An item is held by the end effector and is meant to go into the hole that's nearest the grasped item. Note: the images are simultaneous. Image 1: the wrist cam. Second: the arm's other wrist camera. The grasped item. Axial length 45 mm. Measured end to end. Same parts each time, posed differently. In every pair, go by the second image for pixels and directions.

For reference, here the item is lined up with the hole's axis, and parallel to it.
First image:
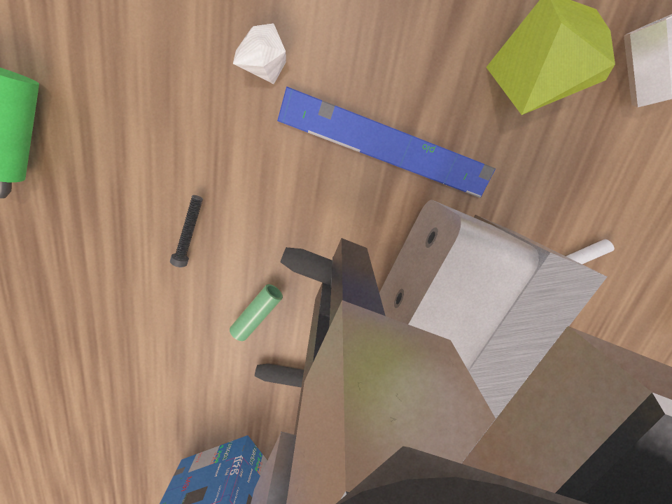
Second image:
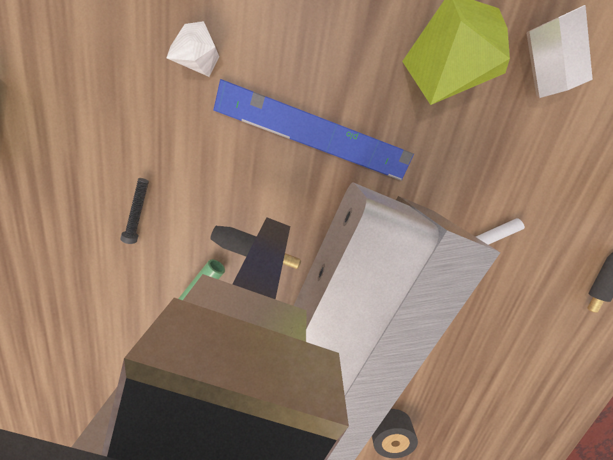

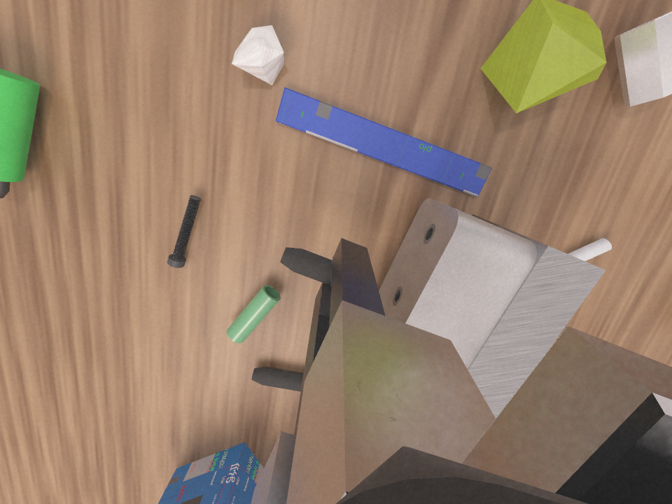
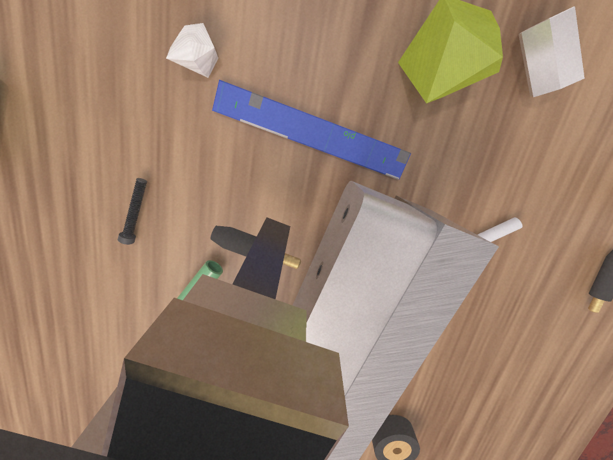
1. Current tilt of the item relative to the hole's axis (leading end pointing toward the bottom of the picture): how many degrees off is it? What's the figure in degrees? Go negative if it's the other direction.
0
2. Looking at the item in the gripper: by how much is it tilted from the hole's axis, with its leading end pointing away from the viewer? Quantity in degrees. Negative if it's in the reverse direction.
1
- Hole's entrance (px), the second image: [319, 270]

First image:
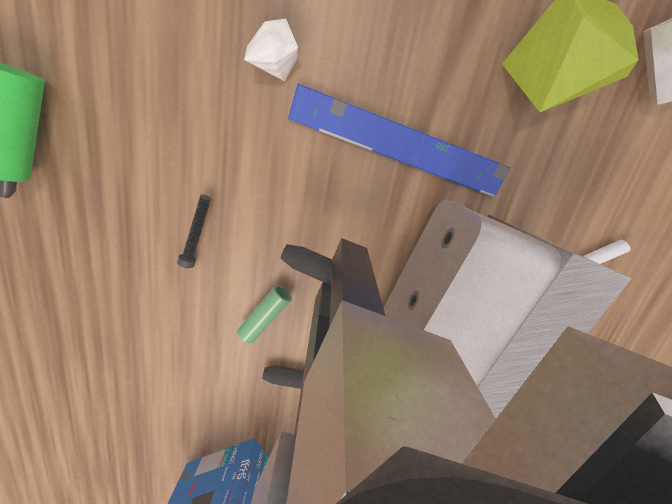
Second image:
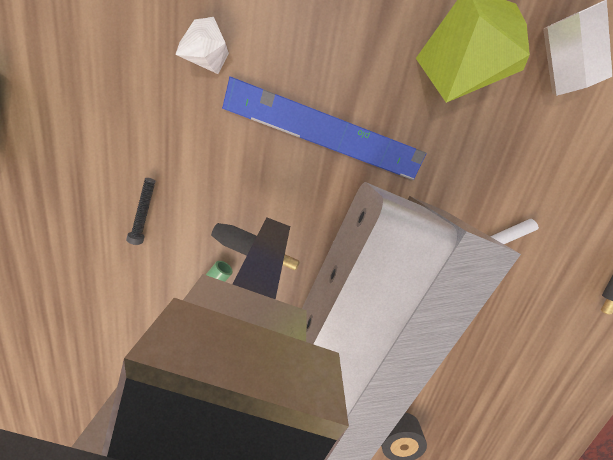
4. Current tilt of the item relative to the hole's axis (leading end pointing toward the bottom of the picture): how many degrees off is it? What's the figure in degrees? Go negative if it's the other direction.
3
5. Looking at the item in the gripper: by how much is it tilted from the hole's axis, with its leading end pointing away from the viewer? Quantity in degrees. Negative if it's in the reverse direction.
-6
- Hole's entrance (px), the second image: [333, 274]
